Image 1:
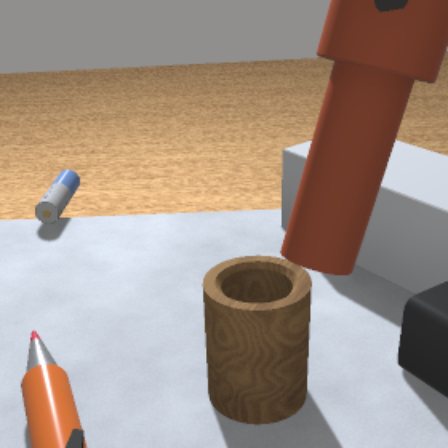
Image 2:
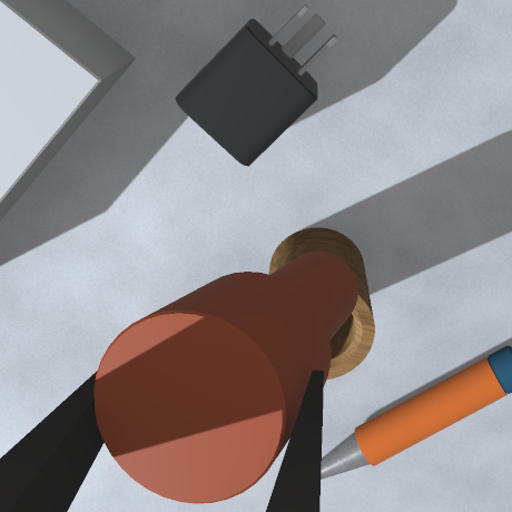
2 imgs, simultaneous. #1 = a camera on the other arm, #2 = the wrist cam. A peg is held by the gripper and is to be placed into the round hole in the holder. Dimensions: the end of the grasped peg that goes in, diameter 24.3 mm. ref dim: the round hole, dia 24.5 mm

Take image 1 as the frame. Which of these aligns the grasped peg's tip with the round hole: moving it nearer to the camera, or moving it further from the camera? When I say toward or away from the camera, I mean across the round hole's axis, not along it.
Further
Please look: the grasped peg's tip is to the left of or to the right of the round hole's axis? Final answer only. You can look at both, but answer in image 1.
Right
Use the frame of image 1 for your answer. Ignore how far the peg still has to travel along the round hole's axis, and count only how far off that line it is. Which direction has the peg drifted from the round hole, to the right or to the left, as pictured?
It has drifted to the right.
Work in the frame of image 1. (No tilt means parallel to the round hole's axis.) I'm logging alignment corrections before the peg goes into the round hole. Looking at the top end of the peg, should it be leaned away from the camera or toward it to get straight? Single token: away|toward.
toward
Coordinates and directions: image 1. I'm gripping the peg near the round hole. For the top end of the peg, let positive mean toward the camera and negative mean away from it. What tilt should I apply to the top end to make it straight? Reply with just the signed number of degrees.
13
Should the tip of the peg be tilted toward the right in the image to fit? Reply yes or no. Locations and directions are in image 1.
yes
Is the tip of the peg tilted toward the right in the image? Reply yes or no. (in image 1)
no
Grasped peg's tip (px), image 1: (316, 261)
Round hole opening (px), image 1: (256, 281)
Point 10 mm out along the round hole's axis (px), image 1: (256, 255)
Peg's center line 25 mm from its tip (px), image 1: (338, 187)
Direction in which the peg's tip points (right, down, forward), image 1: [-0.22, 0.91, 0.34]
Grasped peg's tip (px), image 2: (319, 290)
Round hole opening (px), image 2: (318, 332)
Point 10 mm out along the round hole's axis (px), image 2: (319, 347)
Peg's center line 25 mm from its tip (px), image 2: (297, 310)
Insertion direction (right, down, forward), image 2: [-0.11, -0.36, 0.93]
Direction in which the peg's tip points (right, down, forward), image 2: [0.14, -0.14, 0.98]
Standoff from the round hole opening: 9.2 mm
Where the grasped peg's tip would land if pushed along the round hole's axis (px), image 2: (319, 277)
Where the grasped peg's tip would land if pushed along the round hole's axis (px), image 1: (315, 285)
